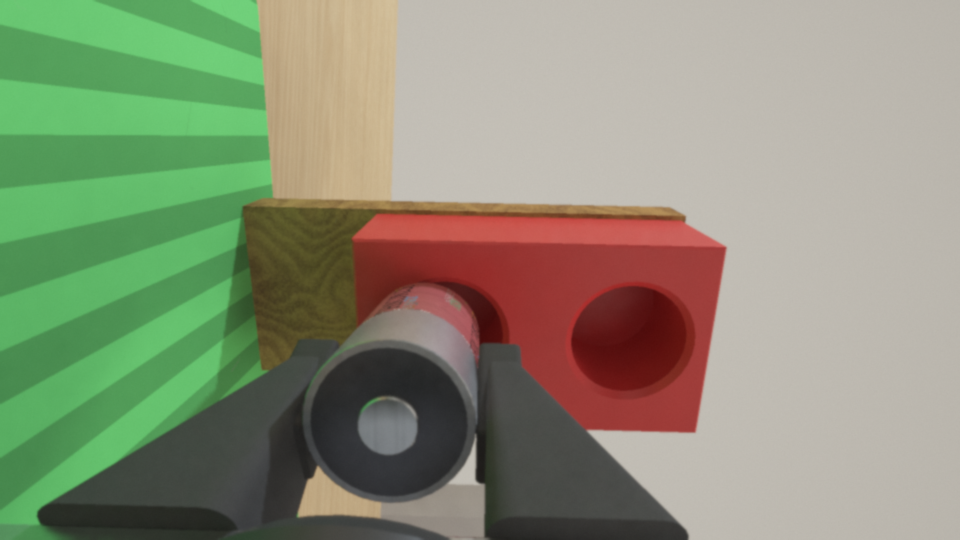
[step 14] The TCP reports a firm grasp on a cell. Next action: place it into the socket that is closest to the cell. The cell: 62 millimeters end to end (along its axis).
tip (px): (424, 336)
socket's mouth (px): (445, 338)
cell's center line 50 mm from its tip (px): (398, 401)
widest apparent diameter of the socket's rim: 115 px
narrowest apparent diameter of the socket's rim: 105 px
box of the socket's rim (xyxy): [388, 283, 502, 389]
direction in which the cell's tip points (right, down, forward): [0.01, -0.16, 0.99]
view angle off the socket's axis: 25°
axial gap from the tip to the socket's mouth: 3.2 mm
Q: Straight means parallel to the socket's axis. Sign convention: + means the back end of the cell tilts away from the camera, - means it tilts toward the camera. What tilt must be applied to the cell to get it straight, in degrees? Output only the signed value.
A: +8
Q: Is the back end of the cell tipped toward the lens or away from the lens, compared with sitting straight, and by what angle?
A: Toward the lens, 8°
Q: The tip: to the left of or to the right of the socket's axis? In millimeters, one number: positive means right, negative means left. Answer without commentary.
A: -6.4
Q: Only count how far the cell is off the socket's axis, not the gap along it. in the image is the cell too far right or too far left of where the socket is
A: too far left
